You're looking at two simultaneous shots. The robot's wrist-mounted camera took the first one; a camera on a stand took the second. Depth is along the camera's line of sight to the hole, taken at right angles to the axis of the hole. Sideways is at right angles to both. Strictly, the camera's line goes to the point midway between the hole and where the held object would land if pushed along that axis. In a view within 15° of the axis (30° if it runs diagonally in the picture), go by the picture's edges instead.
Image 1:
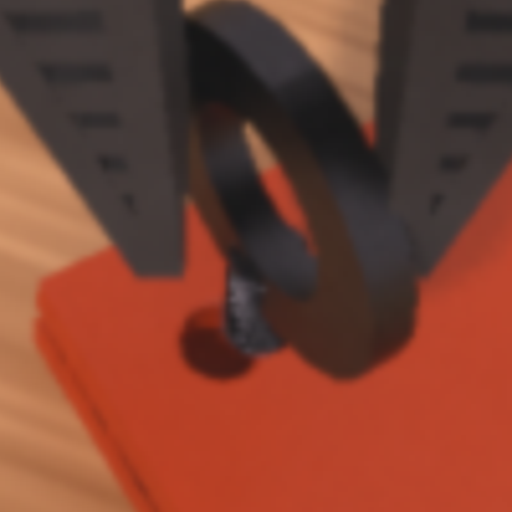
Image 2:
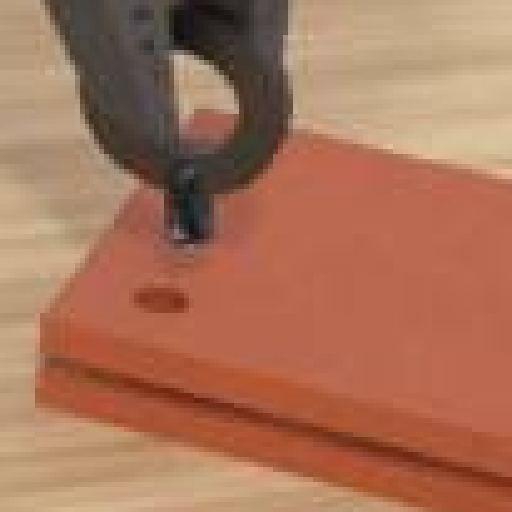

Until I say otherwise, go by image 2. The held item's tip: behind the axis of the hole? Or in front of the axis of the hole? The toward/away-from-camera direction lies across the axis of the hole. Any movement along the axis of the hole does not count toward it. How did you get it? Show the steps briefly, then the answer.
Image 2: tip at (189, 235), hole at (161, 297)
Image 1: tip at (259, 322), hole at (221, 340)
Let g be the gap along the axis, d the offset away from image 2's camera, and s the offset to the right in image 2
s ≈ 3.7 mm
In image 2 it looks 10.6 mm out along the axis: 0.85 g + 0.53 d = 10.6
In image 1 it looks 3.1 mm out along the axis: 0.4 g + 0.85 d - 0.34 s = 3.1
Solving: g = 13.1 mm, d = -1.0 mm
Answer: In front

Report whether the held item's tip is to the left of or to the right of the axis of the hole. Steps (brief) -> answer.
Tip at (189, 235), hole at (161, 297)
Gap along the axis ≈ 13.3 mm
Pushed straight in, it lands at (183, 303)
Its miss has a component of 22.4 px to the right
Scale that way ≈ 6.08 px/mm
Offset = 22.4 / 6.08 = 3.7 mm
Answer: Right

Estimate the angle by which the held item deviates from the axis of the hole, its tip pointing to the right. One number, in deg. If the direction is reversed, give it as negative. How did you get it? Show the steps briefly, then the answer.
Tip at (189, 235)
30 mm back along its center line: (184, 77)
If it were straight, that would be at (206, 74)
The difference has a component of 21.4 px to the left
At about 6.35 px/mm, that's 21.4 / 6.35 = 3.4 mm
Its rear end leans asin(3.4 / 30) = 7° that way, so its tip points to the right
Answer: 7

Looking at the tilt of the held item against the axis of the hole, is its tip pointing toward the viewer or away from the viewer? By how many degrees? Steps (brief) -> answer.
If it were straight, the held item would be seen about 59° from end-on
It's seen about 57° from end-on
Its rear end leans 59 - 57 = 2° toward the viewer, so its tip points away from the viewer
Answer: 2 degrees away
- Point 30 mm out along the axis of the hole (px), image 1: (270, 218)
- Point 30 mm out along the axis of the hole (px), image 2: (176, 141)
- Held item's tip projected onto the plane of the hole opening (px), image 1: (238, 369)
